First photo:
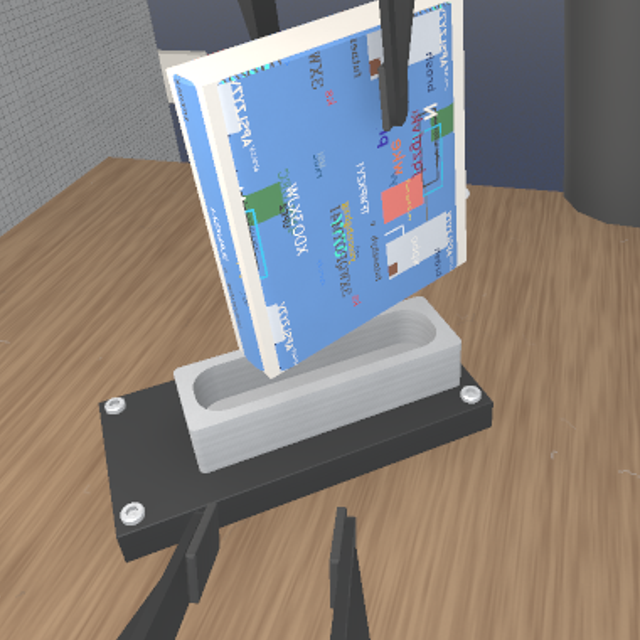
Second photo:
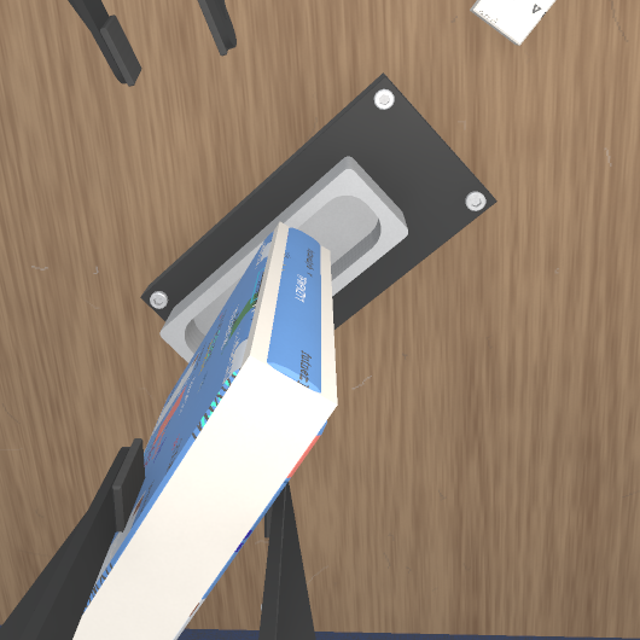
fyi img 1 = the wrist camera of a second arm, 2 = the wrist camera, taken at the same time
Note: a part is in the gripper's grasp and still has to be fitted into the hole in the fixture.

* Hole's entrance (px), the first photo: (318, 356)
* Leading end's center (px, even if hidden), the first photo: (358, 303)
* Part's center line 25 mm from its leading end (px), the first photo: (349, 239)
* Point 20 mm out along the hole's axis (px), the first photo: (313, 307)
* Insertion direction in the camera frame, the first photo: [0.06, 0.84, 0.54]
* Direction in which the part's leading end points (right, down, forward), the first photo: [0.10, 0.82, 0.56]
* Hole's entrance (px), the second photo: (278, 285)
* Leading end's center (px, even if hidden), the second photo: (241, 335)
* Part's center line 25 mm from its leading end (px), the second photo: (231, 373)
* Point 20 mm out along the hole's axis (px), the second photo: (272, 311)
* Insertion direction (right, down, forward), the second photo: [0.09, -0.29, 0.95]
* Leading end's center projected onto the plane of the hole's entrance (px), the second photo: (248, 313)
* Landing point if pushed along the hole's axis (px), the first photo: (360, 341)
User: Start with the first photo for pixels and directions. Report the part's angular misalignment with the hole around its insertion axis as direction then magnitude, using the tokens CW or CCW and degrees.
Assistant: CCW 16.2
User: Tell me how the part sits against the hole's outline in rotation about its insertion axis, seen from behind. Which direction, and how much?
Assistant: Counterclockwise, 16.2 degrees
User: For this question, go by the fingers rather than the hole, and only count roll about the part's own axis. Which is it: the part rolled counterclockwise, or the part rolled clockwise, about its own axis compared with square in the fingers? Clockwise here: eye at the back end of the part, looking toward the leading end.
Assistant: Clockwise
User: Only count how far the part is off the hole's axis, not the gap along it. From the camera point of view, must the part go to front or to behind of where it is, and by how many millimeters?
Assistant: To front, 5 mm
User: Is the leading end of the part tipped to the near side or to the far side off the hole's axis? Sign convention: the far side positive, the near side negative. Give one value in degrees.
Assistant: 1.6
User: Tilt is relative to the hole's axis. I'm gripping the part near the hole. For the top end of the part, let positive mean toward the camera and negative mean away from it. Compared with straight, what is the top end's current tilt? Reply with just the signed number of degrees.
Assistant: 1.6
